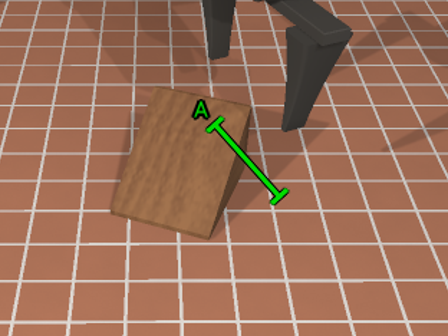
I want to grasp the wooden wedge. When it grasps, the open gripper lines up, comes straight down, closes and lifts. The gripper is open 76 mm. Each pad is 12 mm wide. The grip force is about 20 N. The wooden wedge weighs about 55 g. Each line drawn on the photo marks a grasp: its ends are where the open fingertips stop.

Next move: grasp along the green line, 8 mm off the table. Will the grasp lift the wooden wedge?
No.
